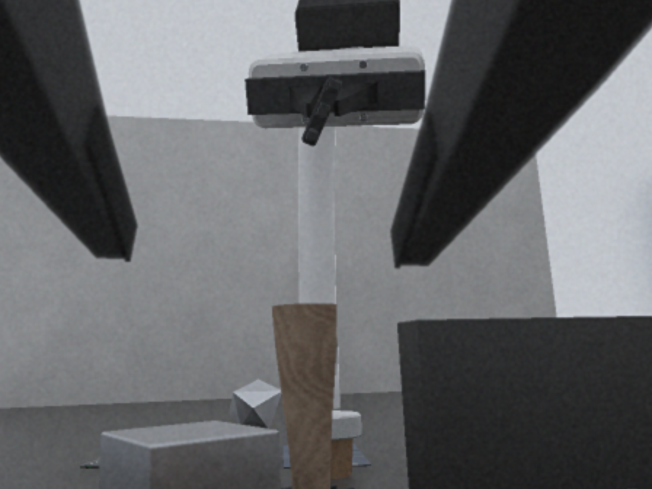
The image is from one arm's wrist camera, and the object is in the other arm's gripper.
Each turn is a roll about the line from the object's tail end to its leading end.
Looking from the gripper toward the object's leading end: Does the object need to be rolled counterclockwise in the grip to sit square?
no

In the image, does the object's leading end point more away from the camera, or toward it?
toward

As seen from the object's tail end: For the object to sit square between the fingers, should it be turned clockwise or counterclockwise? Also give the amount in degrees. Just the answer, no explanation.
25 degrees clockwise
